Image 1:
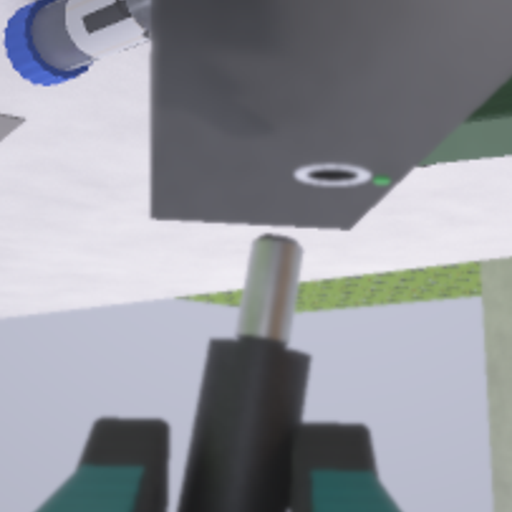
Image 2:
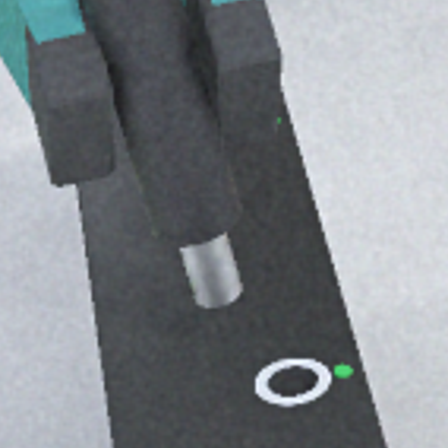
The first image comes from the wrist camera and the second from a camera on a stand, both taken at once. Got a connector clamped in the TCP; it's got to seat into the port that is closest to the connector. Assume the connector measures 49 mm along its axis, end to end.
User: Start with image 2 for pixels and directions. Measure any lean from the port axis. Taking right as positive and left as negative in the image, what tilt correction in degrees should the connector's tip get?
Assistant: -8°

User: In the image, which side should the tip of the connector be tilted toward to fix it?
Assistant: Left

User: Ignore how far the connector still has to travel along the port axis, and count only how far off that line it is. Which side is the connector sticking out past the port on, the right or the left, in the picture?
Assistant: left

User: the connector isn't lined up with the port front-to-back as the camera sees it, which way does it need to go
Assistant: forward, toward the camera

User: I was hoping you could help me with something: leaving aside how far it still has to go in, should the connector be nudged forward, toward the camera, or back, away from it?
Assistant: forward
